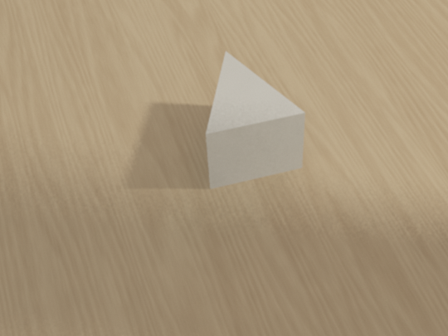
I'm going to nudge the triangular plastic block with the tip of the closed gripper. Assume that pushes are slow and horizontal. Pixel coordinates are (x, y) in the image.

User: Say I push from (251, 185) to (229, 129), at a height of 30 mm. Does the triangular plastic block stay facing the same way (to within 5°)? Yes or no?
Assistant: No

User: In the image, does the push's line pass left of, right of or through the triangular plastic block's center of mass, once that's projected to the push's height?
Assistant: Left of it

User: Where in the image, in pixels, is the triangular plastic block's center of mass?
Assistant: (246, 126)

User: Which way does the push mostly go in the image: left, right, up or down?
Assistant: up
